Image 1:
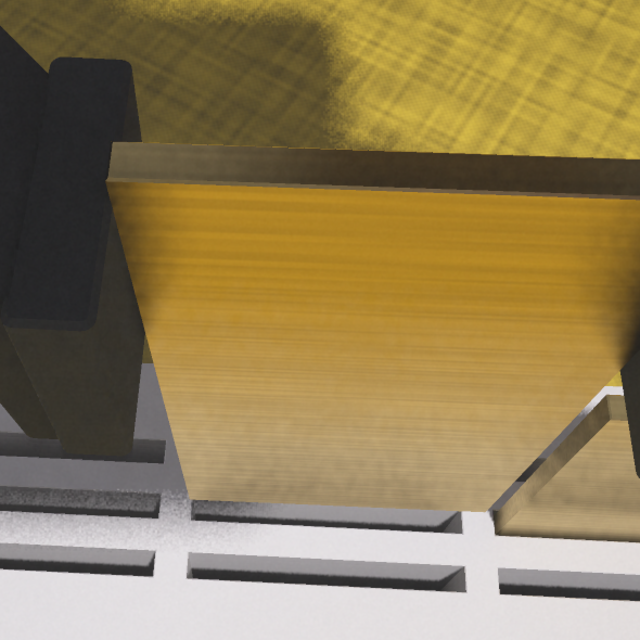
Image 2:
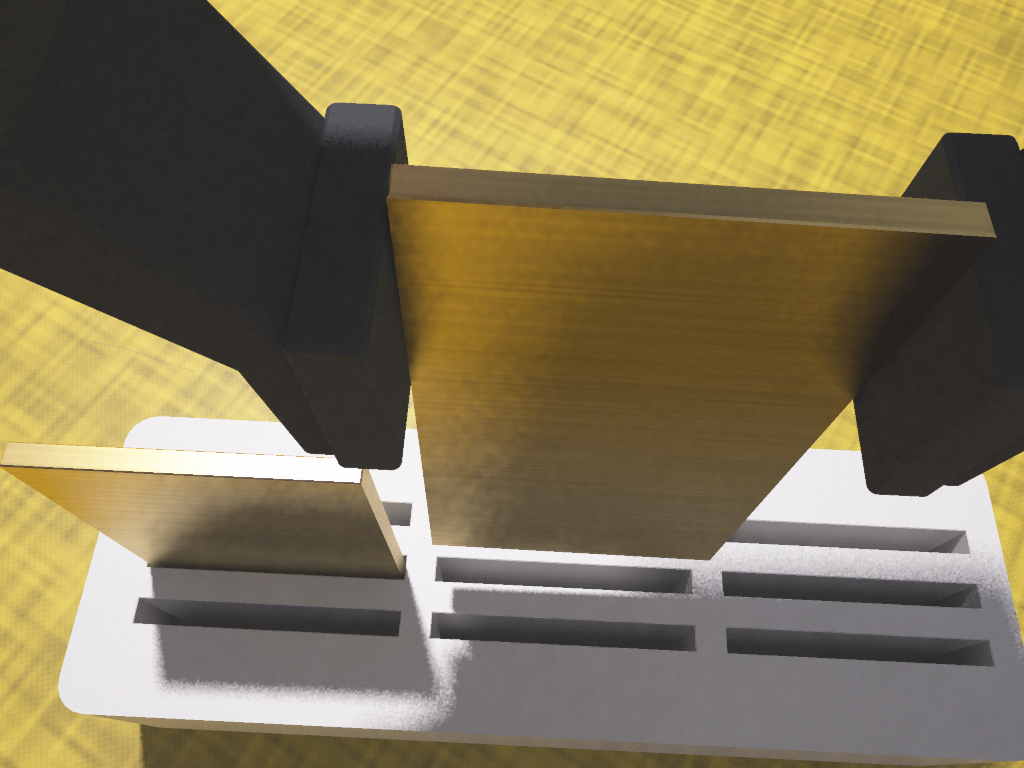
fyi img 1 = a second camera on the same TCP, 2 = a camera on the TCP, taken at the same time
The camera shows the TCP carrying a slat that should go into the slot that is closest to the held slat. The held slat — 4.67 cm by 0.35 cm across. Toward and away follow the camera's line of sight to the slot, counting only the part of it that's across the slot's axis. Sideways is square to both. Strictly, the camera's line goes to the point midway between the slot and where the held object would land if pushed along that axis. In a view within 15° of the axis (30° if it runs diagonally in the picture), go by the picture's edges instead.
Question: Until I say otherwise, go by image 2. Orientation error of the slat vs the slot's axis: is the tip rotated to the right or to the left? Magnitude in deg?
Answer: 1° left
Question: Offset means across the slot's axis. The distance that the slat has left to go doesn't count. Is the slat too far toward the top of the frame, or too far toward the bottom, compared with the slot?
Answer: Too far toward the top
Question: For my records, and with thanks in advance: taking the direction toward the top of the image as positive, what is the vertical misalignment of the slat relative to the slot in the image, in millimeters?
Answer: +1.7 mm
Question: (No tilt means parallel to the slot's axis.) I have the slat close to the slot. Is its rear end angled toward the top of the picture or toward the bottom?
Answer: Top
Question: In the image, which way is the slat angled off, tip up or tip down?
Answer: Tip down
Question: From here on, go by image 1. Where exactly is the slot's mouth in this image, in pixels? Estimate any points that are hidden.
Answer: [326, 514]
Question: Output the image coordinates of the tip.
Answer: [336, 495]
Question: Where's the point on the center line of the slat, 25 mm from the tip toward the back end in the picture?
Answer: [352, 445]
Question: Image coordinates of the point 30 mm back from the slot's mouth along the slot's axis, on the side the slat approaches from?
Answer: [346, 454]
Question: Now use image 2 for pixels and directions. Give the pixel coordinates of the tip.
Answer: [571, 543]
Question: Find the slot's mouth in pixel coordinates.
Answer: [564, 575]
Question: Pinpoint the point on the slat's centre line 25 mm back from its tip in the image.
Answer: [590, 488]
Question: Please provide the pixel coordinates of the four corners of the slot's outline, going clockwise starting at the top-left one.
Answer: [437, 556], [691, 569], [693, 594], [434, 581]
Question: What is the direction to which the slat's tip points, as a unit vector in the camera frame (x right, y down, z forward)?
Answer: [-0.05, 0.48, 0.88]
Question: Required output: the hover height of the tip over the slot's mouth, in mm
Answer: 16.1
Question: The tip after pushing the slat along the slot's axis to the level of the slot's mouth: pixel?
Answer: [564, 566]
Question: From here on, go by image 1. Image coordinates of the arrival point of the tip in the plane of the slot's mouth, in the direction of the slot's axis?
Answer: [327, 523]
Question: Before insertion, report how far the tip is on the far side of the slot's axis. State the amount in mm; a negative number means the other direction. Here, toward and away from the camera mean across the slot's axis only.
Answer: -1.6
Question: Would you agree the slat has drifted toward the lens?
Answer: Yes
